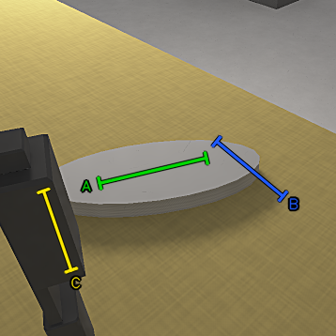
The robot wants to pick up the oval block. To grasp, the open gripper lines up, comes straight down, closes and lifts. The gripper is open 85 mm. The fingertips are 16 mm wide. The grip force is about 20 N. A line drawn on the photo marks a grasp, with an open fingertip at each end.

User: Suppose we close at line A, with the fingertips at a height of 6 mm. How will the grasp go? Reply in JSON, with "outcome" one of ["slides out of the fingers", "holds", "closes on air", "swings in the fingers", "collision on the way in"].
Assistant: {"outcome": "collision on the way in"}
